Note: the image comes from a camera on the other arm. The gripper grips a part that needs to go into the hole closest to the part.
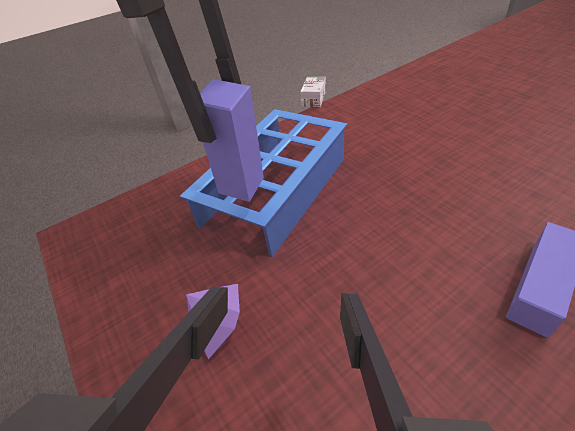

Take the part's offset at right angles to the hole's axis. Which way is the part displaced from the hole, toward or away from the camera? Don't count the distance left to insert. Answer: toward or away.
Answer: toward
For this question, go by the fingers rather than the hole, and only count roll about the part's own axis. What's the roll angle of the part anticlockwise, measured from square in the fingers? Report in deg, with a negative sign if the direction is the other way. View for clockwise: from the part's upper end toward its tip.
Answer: 9
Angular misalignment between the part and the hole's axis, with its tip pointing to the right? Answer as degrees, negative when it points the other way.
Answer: -1
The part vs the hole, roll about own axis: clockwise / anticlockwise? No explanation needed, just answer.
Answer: anticlockwise
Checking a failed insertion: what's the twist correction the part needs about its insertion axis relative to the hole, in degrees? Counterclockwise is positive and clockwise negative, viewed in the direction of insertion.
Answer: -8°
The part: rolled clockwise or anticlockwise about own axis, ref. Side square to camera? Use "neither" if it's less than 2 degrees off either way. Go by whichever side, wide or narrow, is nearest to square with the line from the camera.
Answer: clockwise
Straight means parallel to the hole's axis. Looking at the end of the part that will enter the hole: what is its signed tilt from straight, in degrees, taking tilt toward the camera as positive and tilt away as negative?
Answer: -7°
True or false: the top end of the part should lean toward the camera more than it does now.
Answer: False
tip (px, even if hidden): (241, 186)
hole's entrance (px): (254, 196)
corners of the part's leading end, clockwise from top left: (234, 172), (262, 179), (248, 201), (220, 193)
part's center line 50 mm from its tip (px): (230, 134)
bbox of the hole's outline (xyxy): [232, 183, 276, 211]
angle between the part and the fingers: 13 degrees
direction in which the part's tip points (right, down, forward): [0.04, 0.62, 0.79]
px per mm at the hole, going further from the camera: 0.8
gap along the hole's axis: 20.5 mm
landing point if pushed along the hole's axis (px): (246, 205)
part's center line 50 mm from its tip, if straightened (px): (227, 129)
